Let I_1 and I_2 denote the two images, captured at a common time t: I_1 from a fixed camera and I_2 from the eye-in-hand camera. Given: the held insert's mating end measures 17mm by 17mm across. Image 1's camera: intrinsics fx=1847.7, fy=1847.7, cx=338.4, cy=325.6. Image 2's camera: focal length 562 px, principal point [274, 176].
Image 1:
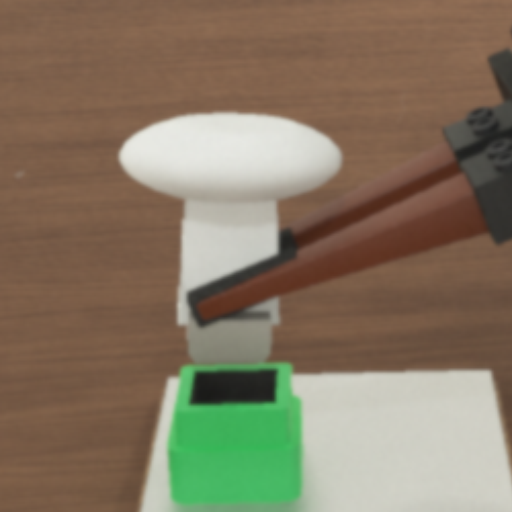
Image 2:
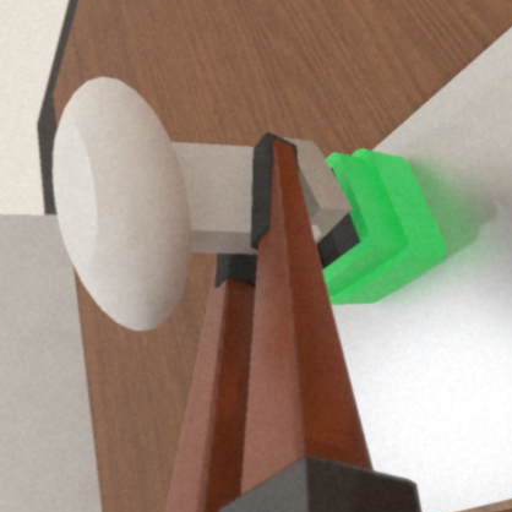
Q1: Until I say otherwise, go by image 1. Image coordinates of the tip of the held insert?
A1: [227, 350]
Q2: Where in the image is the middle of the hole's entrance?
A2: [234, 386]
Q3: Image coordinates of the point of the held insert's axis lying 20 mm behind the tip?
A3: [229, 261]
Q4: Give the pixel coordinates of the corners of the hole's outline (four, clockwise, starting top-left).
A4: [194, 370], [278, 368], [275, 403], [188, 405]
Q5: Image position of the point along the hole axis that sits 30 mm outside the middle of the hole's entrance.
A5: [227, 252]
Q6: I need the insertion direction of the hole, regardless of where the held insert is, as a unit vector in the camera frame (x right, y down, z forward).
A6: [0.03, 0.93, 0.38]
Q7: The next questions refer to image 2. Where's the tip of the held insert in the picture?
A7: [316, 201]
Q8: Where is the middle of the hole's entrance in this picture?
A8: [319, 225]
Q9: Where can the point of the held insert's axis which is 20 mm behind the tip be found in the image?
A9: [236, 197]
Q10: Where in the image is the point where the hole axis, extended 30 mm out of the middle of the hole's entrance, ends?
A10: [198, 215]
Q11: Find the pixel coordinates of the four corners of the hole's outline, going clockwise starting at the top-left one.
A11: [284, 210], [332, 167], [360, 242], [307, 281]
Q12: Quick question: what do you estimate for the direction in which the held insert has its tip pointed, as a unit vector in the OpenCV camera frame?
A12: [0.77, 0.06, 0.63]
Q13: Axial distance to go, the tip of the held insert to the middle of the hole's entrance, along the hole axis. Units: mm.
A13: 5.7 mm
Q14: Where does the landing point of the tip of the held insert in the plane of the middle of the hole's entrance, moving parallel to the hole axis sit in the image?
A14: [336, 203]
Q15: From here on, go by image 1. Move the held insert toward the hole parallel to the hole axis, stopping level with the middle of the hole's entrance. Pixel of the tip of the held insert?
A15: [229, 374]
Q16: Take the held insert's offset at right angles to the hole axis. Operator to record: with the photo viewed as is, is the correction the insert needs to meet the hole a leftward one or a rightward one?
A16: Rightward
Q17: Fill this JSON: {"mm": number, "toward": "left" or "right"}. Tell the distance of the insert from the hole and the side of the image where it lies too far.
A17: {"mm": 1.0, "toward": "left"}
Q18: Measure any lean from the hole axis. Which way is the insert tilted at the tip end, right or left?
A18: Left
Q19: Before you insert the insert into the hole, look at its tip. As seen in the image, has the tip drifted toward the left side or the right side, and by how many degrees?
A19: The left side, 4 degrees
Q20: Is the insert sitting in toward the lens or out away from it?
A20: out
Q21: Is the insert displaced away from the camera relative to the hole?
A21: Yes
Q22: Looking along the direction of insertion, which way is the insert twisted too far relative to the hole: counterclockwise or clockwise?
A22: counterclockwise
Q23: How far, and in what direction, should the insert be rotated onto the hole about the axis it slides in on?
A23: 5 degrees clockwise
